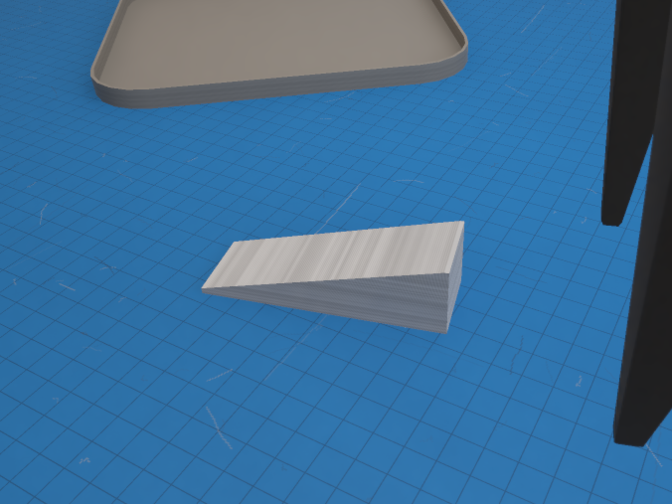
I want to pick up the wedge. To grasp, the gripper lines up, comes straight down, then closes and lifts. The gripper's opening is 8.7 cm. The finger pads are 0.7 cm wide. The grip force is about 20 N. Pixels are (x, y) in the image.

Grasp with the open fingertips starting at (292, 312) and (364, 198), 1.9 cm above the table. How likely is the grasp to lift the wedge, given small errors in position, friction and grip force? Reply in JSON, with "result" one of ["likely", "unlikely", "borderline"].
{"result": "borderline"}
